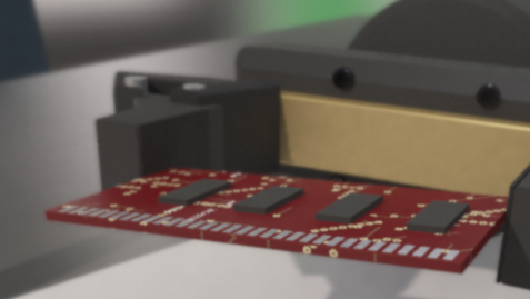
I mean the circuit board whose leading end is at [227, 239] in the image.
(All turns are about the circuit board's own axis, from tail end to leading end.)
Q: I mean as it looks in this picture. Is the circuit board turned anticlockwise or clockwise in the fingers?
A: Anticlockwise
